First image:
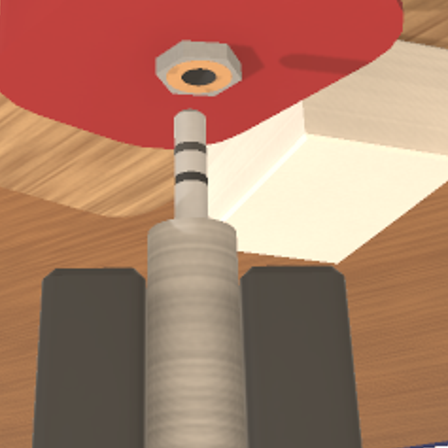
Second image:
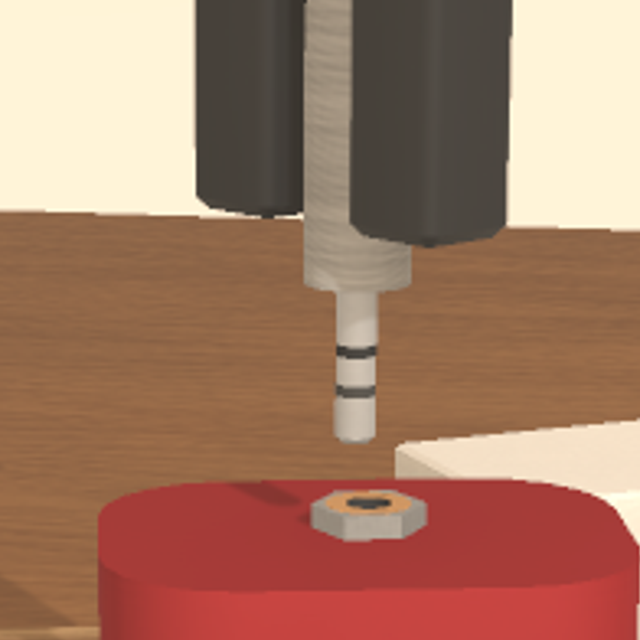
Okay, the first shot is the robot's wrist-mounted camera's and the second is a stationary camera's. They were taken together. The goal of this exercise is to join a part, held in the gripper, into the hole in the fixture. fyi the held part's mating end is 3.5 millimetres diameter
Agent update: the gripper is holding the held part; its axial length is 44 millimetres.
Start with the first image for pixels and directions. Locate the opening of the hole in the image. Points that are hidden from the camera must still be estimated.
(199, 76)
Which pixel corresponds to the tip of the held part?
(189, 114)
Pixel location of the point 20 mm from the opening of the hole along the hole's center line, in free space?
(203, 240)
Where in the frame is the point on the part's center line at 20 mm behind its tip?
(193, 291)
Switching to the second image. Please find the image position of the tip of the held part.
(355, 441)
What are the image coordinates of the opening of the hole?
(368, 503)
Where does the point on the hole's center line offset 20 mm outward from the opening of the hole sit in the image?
(370, 280)
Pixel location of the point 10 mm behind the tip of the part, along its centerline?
(356, 328)
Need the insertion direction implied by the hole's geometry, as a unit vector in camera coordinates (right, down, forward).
[0.00, 0.96, 0.29]
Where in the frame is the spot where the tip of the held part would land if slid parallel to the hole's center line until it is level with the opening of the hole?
(354, 511)
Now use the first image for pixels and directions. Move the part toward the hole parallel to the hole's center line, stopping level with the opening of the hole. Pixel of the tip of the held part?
(188, 64)
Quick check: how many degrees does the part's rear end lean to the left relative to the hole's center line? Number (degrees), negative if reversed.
0
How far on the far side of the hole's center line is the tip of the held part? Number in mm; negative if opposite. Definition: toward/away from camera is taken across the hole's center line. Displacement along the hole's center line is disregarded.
-2.9
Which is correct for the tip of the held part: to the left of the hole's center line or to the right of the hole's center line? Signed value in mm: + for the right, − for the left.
-1.2
